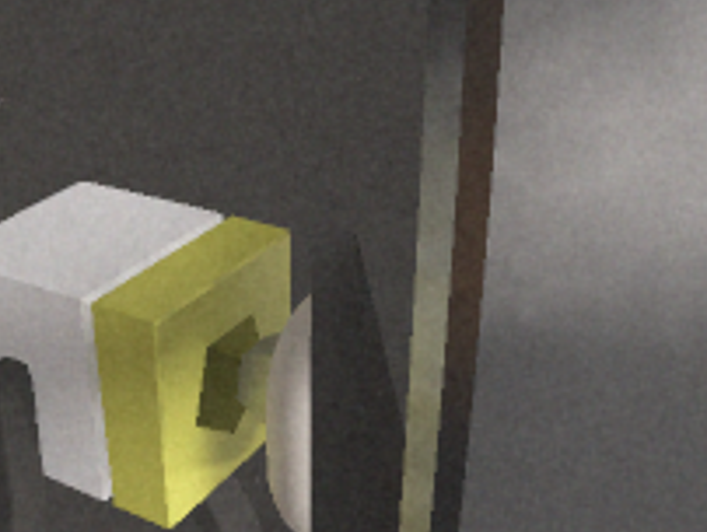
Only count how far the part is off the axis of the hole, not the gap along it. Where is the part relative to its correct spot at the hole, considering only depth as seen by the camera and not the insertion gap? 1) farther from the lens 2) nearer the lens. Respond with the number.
1

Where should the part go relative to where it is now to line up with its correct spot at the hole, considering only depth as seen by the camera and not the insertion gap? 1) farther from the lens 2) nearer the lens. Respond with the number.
2

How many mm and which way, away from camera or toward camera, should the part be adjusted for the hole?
1.7 mm toward the camera.

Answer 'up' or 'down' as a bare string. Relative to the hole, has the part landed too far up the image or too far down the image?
up

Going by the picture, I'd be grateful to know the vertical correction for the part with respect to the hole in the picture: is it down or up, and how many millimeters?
Down, 1.4 mm

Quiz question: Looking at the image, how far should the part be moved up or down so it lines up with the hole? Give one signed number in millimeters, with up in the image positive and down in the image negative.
-1.4 mm

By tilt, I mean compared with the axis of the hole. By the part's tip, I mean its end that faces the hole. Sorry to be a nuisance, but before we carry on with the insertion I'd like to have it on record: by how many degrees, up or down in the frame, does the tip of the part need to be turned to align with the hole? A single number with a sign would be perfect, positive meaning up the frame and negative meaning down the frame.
+4°

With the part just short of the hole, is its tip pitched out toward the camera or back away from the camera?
Out toward the camera

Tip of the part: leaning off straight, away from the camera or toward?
Toward

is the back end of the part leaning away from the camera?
yes
